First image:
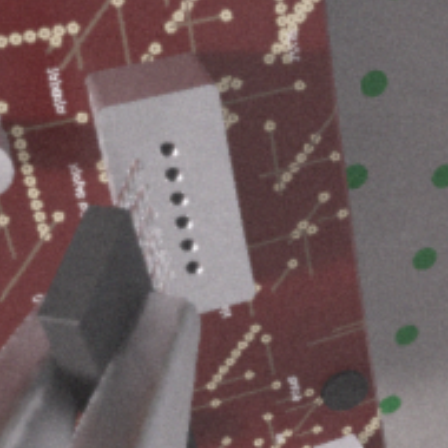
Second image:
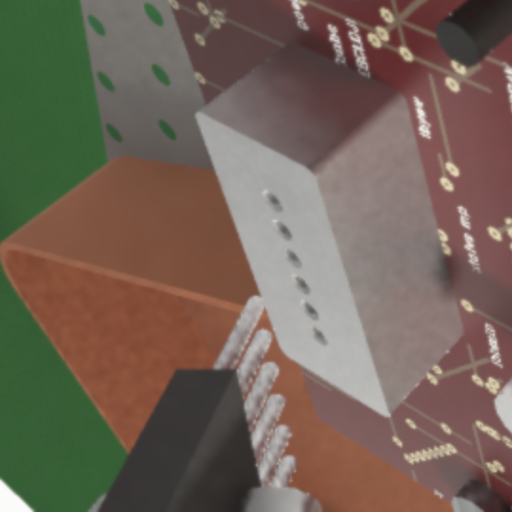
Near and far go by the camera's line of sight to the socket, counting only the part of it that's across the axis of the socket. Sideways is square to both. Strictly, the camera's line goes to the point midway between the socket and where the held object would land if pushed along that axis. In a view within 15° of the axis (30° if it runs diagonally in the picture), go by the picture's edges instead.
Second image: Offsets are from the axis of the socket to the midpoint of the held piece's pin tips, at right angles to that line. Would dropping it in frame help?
No
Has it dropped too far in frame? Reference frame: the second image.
Yes
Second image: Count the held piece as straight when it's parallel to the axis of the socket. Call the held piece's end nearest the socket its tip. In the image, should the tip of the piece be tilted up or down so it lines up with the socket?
down
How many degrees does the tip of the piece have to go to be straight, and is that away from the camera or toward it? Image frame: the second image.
28°, toward the camera
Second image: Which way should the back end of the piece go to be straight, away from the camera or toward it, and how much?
Away from the camera, 28 degrees.
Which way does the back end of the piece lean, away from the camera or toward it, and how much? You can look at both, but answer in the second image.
Toward the camera, 28 degrees.
